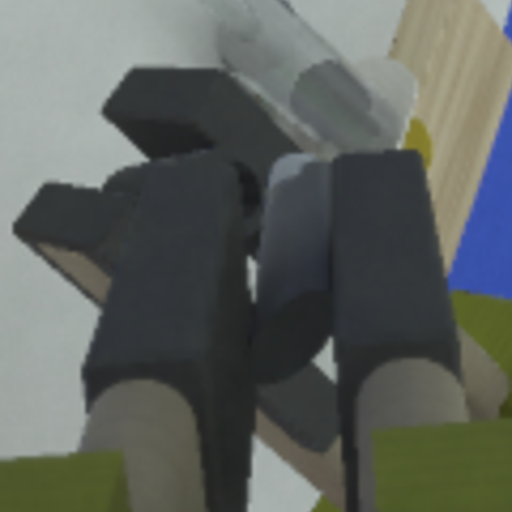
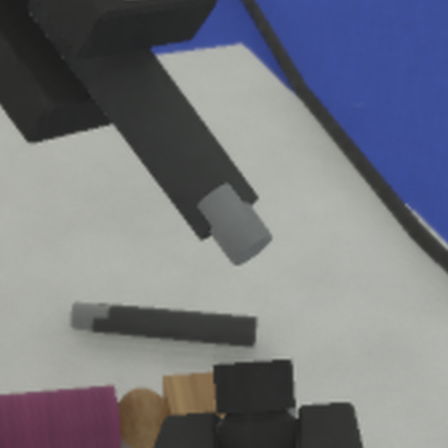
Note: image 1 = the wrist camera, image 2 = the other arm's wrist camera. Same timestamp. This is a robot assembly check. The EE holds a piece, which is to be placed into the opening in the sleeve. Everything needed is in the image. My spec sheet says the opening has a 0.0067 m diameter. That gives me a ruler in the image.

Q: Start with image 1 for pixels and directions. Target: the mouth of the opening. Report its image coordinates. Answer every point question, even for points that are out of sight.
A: (230, 192)
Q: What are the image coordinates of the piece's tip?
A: (299, 181)
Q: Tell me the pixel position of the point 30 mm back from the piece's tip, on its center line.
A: (294, 291)
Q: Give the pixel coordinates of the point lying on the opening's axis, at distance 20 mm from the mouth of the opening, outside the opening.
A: (317, 179)
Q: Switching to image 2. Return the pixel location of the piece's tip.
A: (253, 251)
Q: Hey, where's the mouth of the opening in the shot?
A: (252, 361)
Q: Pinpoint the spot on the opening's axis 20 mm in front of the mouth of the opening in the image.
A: (239, 192)
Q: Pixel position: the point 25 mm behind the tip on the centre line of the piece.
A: (129, 83)
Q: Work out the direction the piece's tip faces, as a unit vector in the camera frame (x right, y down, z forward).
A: [0.60, 0.80, -0.05]
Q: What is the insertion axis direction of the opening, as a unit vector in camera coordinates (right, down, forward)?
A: [0.07, 1.00, 0.06]
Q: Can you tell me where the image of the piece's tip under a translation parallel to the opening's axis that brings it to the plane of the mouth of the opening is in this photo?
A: (262, 360)
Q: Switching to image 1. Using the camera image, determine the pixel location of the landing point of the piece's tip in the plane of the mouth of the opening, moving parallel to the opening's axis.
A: (244, 189)
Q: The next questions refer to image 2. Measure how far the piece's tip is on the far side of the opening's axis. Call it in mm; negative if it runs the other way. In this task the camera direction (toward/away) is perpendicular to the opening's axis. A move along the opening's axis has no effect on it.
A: -1.1
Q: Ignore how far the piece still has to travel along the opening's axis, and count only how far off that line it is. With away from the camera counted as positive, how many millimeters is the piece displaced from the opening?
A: -1.1 mm
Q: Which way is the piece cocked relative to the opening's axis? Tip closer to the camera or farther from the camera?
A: closer
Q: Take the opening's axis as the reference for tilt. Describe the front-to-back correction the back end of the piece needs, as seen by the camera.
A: Leaning toward the camera
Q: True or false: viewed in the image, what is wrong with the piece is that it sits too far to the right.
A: True
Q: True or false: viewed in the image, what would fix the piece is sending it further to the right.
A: False
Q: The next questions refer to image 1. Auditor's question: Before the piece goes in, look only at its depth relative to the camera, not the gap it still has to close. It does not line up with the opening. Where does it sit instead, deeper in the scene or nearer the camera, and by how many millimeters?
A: Deeper in the scene, 1.6 mm
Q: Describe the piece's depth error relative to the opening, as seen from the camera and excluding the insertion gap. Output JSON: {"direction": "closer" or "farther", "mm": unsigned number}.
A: {"direction": "farther", "mm": 1.6}
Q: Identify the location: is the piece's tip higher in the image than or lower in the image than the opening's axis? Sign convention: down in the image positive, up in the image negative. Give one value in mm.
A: -0.1
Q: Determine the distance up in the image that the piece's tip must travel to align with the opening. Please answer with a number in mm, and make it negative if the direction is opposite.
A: -0.1
